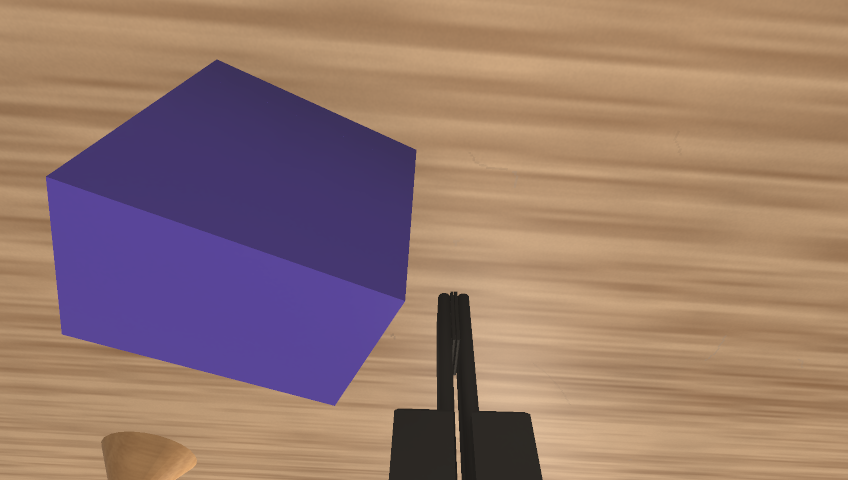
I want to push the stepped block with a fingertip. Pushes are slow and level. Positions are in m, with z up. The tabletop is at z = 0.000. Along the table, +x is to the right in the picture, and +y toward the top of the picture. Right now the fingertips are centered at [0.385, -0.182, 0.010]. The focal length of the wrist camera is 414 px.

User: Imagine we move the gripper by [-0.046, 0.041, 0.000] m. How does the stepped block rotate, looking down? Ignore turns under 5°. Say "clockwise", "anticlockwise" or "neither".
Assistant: neither
